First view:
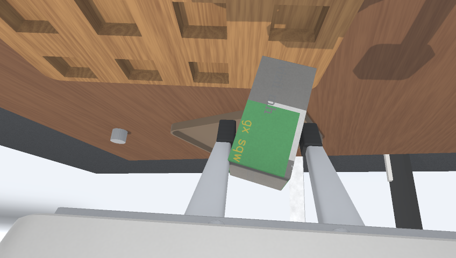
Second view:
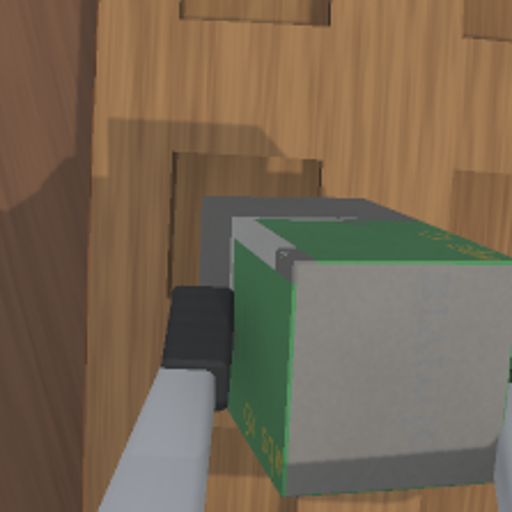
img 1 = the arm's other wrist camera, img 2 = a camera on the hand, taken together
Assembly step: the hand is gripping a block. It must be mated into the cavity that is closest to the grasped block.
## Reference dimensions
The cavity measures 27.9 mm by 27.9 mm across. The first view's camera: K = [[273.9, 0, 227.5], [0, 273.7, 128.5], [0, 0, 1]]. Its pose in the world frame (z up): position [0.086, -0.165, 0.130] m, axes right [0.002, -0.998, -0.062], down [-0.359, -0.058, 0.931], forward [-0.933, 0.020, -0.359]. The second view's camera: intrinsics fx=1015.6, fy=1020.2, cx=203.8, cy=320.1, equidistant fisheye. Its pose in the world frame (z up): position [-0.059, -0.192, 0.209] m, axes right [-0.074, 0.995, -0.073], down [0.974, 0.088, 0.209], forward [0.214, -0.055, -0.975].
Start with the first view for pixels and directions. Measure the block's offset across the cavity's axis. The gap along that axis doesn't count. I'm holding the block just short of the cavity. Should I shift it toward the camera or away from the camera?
I should shift it away from the camera.
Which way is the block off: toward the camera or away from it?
Toward the camera, 4.1 mm.
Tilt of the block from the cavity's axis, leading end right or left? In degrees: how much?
Right, 14°
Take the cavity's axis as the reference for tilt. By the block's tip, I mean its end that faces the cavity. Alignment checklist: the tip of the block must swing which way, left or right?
left
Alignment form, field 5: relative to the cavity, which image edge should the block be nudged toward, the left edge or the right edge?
Right edge
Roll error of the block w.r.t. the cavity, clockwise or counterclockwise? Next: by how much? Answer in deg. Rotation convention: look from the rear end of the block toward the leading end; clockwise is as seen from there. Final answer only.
Counterclockwise, 1°
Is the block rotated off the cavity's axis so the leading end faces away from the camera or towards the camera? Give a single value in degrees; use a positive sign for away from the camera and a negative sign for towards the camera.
4
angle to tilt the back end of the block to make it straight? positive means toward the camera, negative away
-4°
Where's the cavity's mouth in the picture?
(296, 25)
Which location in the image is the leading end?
(285, 76)
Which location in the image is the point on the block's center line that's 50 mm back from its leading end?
(258, 170)
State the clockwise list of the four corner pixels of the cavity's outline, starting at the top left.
(274, 4), (329, 6), (314, 42), (268, 40)
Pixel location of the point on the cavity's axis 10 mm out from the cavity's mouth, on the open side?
(296, 39)
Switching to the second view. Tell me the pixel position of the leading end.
(280, 278)
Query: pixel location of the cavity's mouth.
(243, 230)
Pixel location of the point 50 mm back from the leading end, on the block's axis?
(394, 372)
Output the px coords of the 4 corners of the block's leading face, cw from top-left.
(201, 195), (362, 197), (353, 356), (197, 360)
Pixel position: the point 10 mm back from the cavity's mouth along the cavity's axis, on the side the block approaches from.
(241, 237)
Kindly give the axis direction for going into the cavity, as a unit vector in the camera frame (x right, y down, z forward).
[0.07, -0.21, 0.98]
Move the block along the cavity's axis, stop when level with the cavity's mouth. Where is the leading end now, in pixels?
(280, 247)
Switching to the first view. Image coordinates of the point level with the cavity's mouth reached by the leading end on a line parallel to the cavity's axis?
(284, 21)
